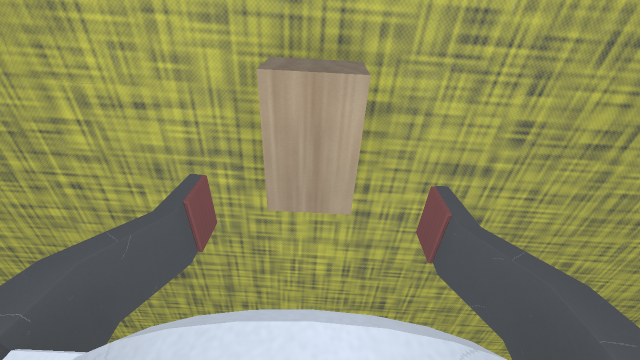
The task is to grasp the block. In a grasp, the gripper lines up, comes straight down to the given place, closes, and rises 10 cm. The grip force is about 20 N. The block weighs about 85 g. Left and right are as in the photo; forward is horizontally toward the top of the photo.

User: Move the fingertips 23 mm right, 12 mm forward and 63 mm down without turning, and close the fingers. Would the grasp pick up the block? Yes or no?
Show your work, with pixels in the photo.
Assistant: Open fingertips: [288, 115] and [434, 122]
Their height above the table: 14 mm
Way in: a finger hits the block at [283, 149].
Answer: No
